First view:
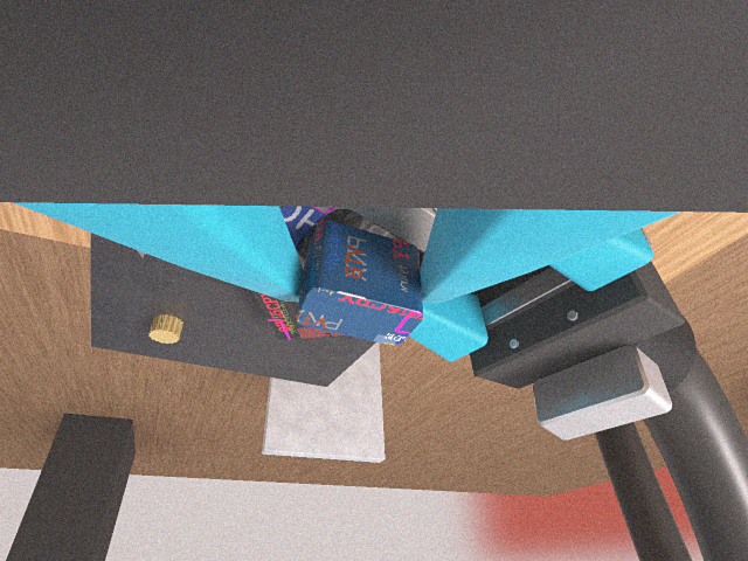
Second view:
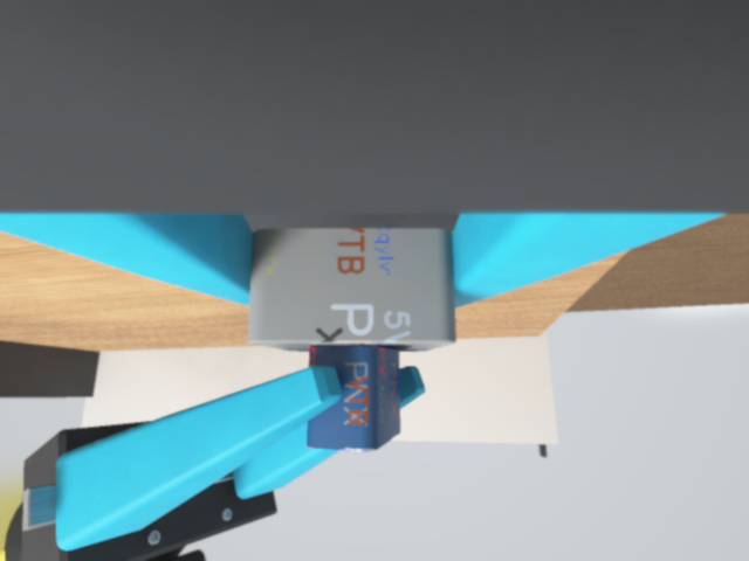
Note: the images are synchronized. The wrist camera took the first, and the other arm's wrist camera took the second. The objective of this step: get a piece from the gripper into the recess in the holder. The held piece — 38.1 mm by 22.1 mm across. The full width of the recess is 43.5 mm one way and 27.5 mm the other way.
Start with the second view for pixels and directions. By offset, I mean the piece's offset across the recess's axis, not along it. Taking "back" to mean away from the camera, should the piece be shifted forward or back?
forward
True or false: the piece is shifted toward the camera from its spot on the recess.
False
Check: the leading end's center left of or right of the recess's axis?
Left
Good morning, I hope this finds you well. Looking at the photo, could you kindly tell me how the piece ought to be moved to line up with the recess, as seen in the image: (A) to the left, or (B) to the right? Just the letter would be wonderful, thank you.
B
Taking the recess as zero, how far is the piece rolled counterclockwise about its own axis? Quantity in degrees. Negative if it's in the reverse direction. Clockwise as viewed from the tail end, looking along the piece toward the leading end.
16
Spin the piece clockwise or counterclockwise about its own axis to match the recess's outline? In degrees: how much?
16° clockwise
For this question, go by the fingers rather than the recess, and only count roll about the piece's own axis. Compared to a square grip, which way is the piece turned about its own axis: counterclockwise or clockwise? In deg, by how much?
21° clockwise
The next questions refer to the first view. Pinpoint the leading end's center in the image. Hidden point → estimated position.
(361, 252)
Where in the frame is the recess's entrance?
(365, 257)
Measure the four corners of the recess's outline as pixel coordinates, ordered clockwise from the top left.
(337, 207), (433, 262), (387, 296), (295, 252)
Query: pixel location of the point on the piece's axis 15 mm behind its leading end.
(360, 284)
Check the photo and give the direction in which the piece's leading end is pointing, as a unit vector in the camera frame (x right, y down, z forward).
[0.02, -0.79, 0.62]
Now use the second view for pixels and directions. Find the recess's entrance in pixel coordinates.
(362, 347)
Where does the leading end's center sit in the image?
(358, 348)
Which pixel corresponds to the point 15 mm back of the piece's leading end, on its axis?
(358, 394)
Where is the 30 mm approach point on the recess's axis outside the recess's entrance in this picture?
(362, 442)
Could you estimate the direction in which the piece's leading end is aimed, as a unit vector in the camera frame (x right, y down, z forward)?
[0.00, -0.98, 0.18]
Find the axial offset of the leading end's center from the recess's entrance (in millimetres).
0.2
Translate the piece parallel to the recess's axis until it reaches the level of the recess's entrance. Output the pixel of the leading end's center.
(358, 348)
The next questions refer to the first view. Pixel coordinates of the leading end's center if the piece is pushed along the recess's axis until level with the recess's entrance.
(361, 252)
